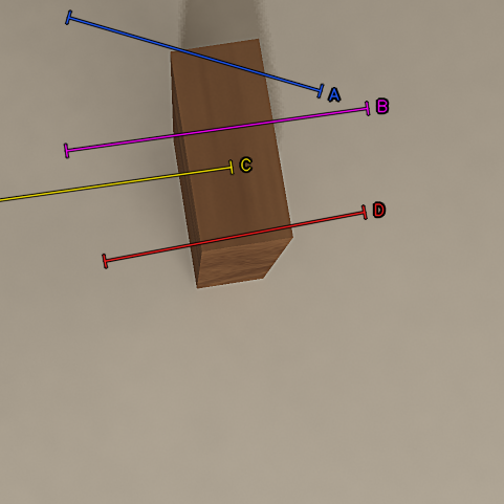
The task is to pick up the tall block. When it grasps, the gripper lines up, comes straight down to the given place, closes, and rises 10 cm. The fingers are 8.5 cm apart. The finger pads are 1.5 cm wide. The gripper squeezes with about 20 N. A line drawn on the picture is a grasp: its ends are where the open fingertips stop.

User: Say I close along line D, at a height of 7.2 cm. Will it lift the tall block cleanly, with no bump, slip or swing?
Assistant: Yes
